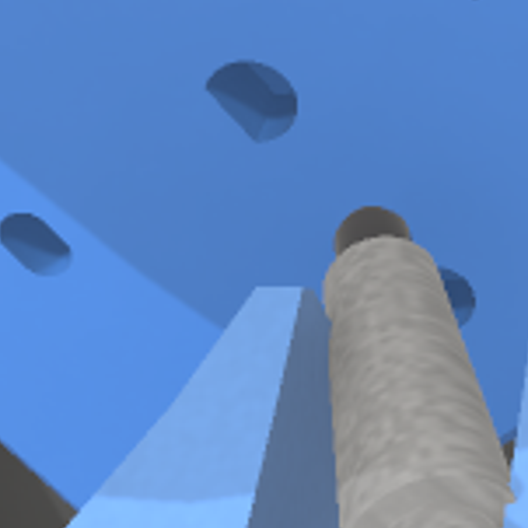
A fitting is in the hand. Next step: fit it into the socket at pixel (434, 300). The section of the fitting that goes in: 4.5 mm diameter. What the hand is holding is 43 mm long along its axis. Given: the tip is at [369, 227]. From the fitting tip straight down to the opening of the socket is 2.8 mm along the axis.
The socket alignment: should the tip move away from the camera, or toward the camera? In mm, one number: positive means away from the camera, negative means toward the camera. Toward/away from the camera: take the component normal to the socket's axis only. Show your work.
Tip at [369, 227], socket at [434, 300]
Gap along the axis ≈ 2.8 mm
Pushed straight in, it lands at [376, 203]
Its miss has a component of 81.1 px toward the camera
Scale that way ≈ 13.51 px/mm
Offset = 81.1 / 13.51 = 6.0 mm
Answer: 6.0
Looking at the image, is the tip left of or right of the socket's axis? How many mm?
Left, 4.9 mm
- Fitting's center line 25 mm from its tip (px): [427, 500]
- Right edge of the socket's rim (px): [474, 309]
